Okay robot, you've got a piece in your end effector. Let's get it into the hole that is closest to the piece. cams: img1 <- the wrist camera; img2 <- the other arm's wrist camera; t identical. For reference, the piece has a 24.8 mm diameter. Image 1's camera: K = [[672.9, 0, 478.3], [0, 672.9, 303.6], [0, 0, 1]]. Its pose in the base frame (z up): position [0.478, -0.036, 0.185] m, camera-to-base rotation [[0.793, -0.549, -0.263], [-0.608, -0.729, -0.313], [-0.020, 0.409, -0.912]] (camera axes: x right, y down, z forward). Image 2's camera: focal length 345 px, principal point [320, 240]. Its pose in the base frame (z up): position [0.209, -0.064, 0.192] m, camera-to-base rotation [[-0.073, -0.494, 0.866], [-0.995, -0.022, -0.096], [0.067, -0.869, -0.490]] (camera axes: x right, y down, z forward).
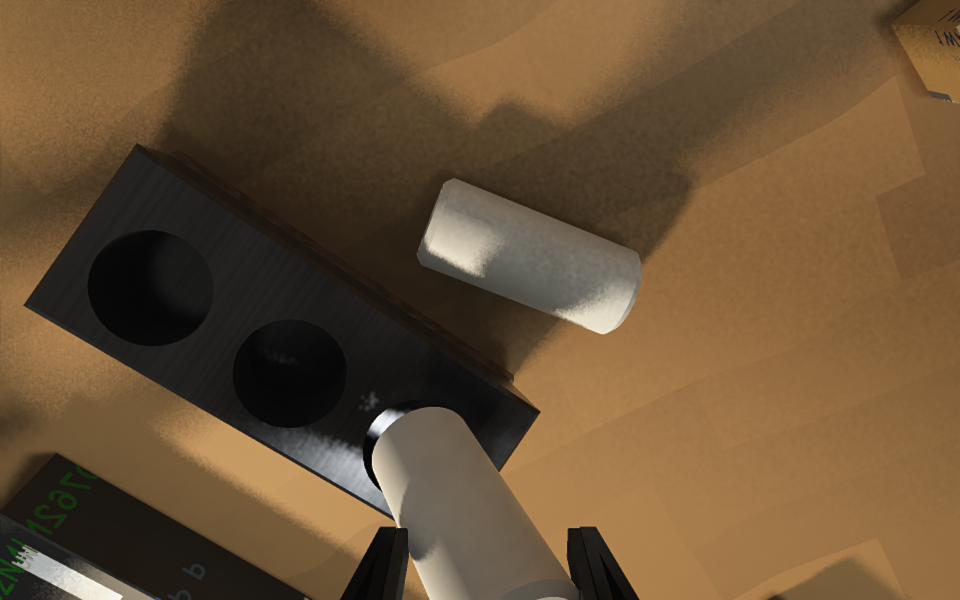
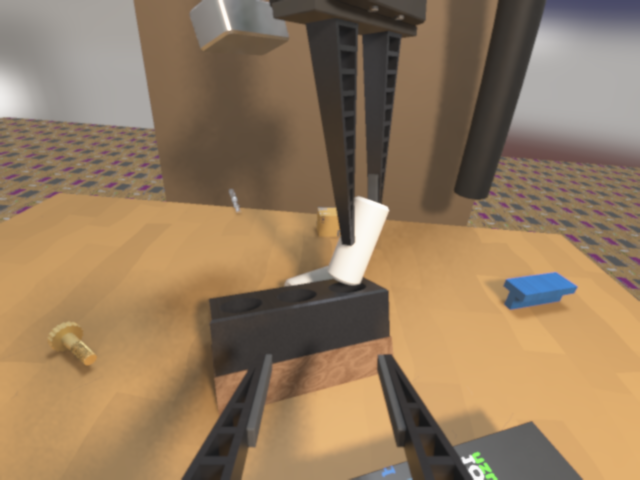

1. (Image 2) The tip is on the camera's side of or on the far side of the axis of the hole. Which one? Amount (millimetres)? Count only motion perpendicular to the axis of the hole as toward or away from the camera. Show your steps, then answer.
Image 2: tip at [342, 278], hole at [347, 286]
Image 1: tip at [418, 445], hole at [416, 451]
Let g be the gap along the axis, d the offset away from image 2's camera, and s the offset to the right in image 2
s ≈ -2.9 mm
In image 2 it looks 5.9 mm out along the axis: 0.95 g + 0.3 d = 5.9
In image 1 it looks 1.1 mm across the axis (right is positive): 0.96 d + 0.27 s = 1.1
Solving: g = 5.6 mm, d = 2.0 mm
Answer: Far side, 2.0 mm
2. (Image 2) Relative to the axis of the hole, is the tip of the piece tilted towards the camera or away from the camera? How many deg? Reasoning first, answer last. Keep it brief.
If it were straight, the piece would be seen about 74° from end-on
It's seen about 76° from end-on
Its back end leans 76 - 74 = 2° away from the camera, so its tip points towards the camera
Answer: Towards, 2 deg
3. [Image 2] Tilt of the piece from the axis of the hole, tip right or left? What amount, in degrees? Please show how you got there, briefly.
Tip at [342, 278]
50 mm back along its center line: [368, 211]
If it were straight, that would be at [339, 207]
The difference has a component of 29.2 px right
At about 1.47 px/mm, that's 29.2 / 1.47 = 19.9 mm
Its back end leans asin(19.9 / 50) = 23° that way, so its tip points left
Answer: Left, 23 deg
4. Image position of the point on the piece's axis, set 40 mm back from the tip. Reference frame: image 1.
[486, 567]
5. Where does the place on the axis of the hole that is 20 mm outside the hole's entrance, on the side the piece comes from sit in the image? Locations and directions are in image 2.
[345, 259]
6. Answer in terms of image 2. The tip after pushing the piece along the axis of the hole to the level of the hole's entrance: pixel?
[343, 286]
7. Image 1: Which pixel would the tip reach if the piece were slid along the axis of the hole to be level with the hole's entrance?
[416, 437]
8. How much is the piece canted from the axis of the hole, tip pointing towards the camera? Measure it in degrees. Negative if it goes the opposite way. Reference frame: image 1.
22
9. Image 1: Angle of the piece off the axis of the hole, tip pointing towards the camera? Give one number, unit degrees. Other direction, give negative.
22
